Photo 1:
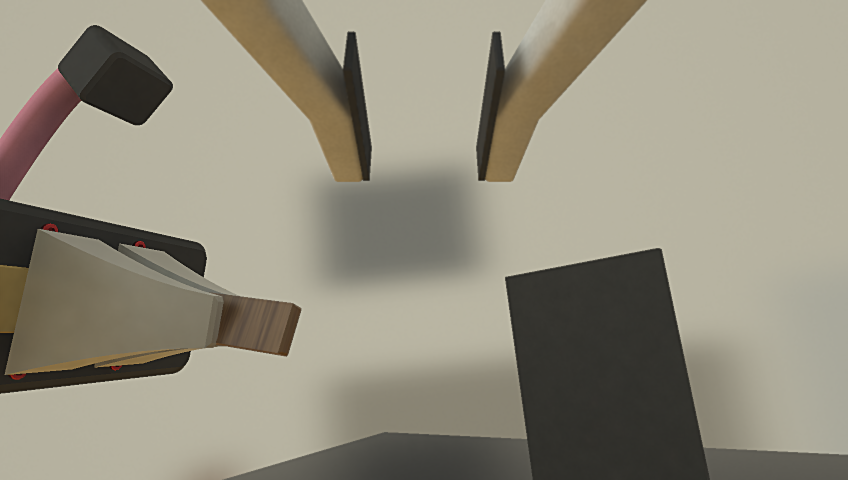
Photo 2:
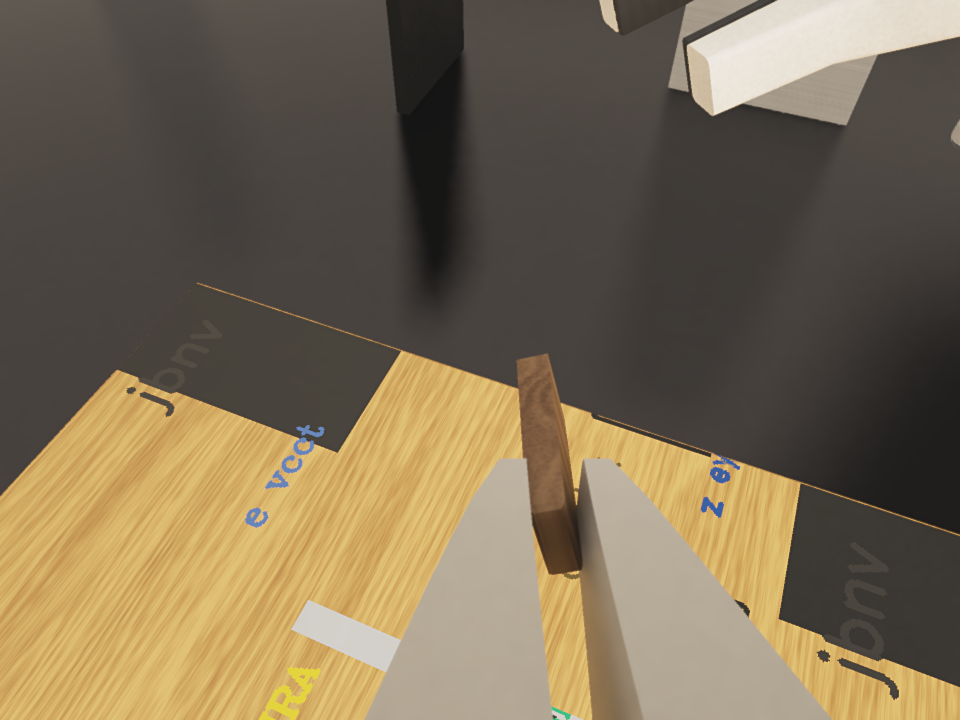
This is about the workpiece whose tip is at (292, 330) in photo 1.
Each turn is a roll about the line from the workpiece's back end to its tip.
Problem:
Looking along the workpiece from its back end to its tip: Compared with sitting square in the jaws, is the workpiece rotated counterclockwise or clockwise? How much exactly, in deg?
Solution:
Counterclockwise, 14.7°
